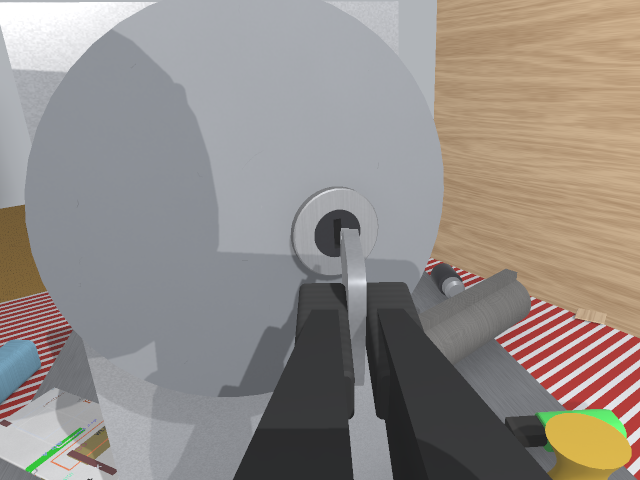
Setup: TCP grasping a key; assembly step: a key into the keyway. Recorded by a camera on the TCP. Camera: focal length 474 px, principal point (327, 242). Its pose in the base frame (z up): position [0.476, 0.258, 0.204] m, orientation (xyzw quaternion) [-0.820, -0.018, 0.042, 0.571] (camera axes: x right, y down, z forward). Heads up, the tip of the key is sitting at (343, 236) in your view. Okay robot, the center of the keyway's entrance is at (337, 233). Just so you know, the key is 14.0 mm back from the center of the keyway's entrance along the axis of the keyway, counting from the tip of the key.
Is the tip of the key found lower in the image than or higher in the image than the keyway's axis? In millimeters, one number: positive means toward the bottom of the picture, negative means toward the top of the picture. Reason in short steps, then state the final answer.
Tip at (343, 236), keyway at (337, 233)
Gap along the axis ≈ 14.0 mm
Pushed straight in, it lands at (325, 221)
Its miss has a component of 13.3 px toward the top of the picture
Scale that way ≈ 3.3 px/mm
Offset = 13.3 / 3.3 = 4.0 mm
So: -4.0
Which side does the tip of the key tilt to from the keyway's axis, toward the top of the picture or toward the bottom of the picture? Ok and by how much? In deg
3° up
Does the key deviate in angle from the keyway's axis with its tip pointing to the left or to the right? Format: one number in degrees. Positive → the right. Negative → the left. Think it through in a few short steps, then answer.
Tip at (343, 236)
30 mm back along its center line: (350, 291)
If it were straight, that would be at (400, 279)
The difference has a component of 45.9 px to the left
At about 4.48 px/mm, that's 45.9 / 4.48 = 10.2 mm
Its rear end leans asin(10.2 / 30) = 20° that way, so its tip points to the right
So: 20
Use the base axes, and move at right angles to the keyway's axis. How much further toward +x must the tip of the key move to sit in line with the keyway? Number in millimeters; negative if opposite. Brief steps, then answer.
Move to the right ≈ 3.9 mm, along [0.90, 0.43, -0.05]
Move toward the bottom of the picture ≈ 4.0 mm, along [-0.05, -0.02, -1.00]
x: 3.9 × 0.9 + 4.0 × -0.05 = 3.3 mm
So: 3.3
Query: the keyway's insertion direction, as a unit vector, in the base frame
[-0.43, 0.90, 0.00]
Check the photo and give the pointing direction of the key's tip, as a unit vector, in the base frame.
[-0.09, 1.00, 0.04]
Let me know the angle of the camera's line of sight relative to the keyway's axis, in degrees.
28
